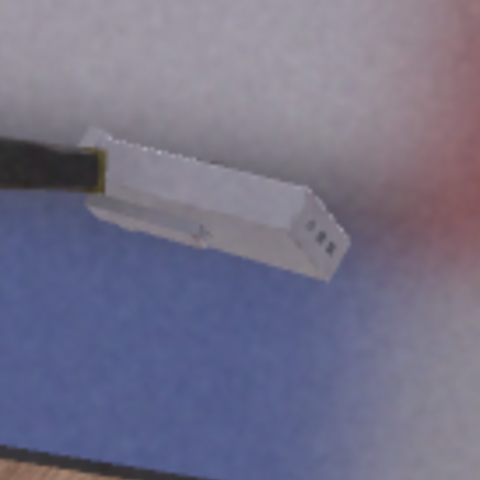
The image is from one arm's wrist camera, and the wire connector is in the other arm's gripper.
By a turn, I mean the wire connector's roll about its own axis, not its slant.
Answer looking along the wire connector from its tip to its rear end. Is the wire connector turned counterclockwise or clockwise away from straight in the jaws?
clockwise
